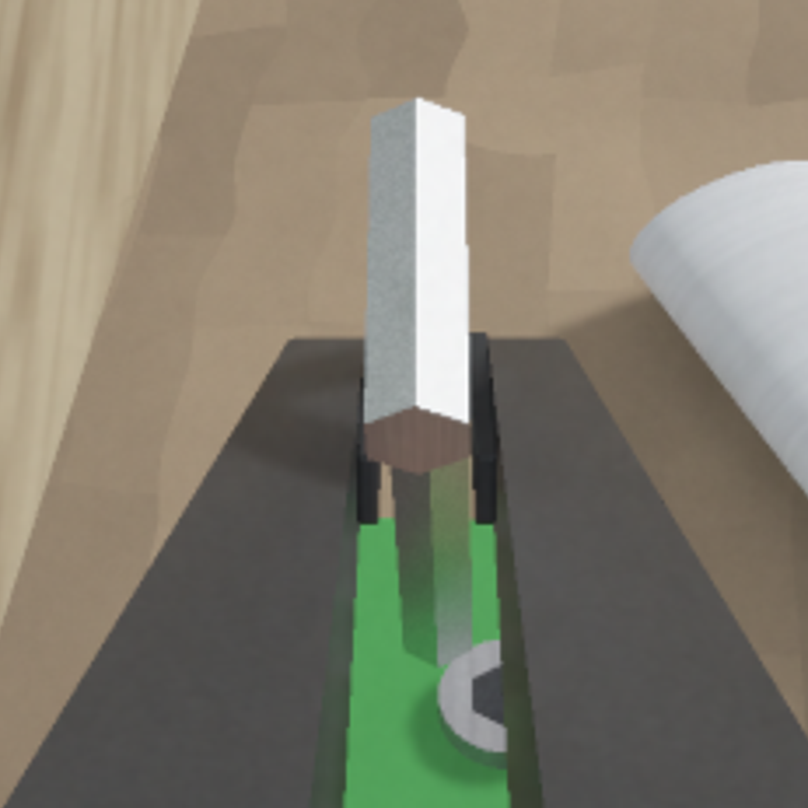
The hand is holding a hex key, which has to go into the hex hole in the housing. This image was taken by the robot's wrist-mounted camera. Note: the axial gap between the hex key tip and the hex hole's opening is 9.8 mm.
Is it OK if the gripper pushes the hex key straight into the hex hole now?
No. Swing the hex key's tail end 8.9° away from the camera, pivoting on its tip. Shift the hex key 7 mm right and 1 mm away from the camera. Then push it straight in.
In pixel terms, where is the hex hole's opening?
[507, 694]
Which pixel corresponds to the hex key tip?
[438, 635]
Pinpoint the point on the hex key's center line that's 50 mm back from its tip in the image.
[423, 310]
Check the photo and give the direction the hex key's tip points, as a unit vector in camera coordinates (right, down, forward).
[0.03, 0.64, 0.77]
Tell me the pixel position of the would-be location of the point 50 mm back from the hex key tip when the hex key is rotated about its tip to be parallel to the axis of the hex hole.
[440, 238]
